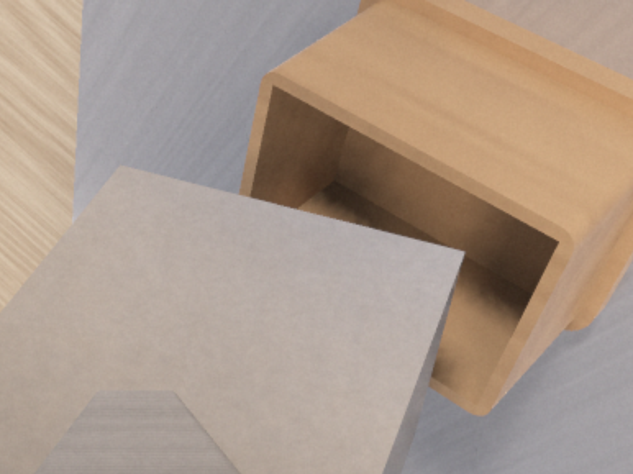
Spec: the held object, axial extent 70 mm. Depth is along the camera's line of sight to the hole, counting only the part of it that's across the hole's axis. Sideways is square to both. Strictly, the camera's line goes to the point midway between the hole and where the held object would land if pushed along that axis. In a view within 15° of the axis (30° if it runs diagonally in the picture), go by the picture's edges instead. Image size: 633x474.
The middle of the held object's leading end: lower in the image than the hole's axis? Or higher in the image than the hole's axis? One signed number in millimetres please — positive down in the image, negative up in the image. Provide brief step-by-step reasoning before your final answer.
Leading end at (275, 298), hole at (377, 248)
Gap along the axis ≈ 17.3 mm
Pushed straight in, it lands at (362, 226)
Its miss has a component of 26.6 px up in the image
Scale that way ≈ 8.43 px/mm
Offset = 26.6 / 8.43 = 3.2 mm
Answer: -3.2
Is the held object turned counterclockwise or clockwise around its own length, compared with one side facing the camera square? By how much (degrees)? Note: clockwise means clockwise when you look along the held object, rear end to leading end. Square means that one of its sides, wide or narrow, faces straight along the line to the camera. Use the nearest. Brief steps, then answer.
Across its leading end, its midline runs from (134, 258) to (429, 340)
Square to the camera, that would run from (140, 225) to (414, 371)
So it's rolled about 16° counterclockwise
Answer: 16° counterclockwise
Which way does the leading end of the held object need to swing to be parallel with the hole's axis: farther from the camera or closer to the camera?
Closer
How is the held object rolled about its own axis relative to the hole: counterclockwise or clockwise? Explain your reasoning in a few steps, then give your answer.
Across its leading end, its midline runs from (134, 258) to (429, 340)
Matched to the hole, that would run from (135, 245) to (424, 353)
So it's rolled about 6° counterclockwise
Answer: Counterclockwise
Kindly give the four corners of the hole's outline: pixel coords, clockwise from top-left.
(273, 84), (559, 241), (476, 405), (238, 254)
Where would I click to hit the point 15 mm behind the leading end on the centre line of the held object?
(228, 385)
